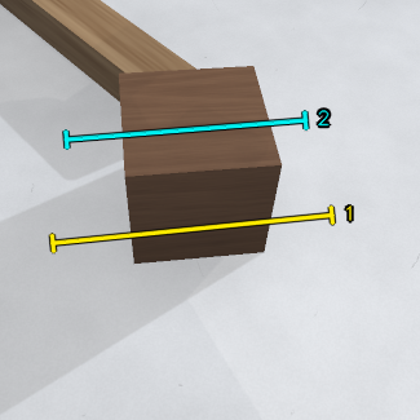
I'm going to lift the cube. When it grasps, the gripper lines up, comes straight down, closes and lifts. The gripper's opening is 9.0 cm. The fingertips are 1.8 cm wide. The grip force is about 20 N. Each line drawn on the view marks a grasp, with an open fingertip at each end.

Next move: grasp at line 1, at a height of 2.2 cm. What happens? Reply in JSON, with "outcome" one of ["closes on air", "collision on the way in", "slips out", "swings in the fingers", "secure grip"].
{"outcome": "secure grip"}
